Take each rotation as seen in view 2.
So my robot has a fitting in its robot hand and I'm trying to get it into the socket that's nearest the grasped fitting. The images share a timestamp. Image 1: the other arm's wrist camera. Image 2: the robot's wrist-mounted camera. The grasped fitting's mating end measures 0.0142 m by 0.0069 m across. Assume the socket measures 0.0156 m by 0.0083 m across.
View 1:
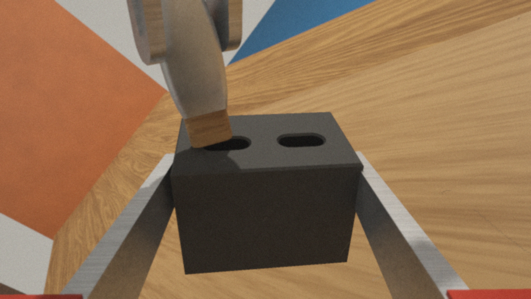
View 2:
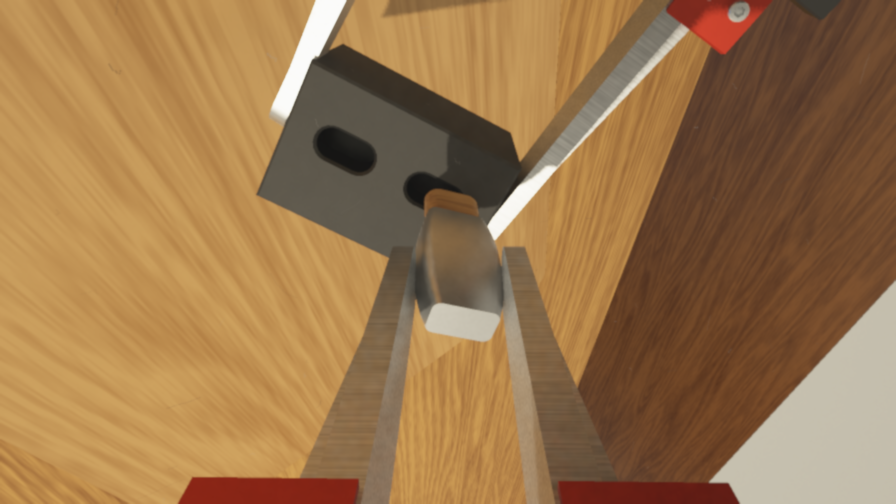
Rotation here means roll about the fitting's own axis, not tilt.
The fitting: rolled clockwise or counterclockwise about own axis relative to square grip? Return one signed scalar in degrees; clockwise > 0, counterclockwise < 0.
18
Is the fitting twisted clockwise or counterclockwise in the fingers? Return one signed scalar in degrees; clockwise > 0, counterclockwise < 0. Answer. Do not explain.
18
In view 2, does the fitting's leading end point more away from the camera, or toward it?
away
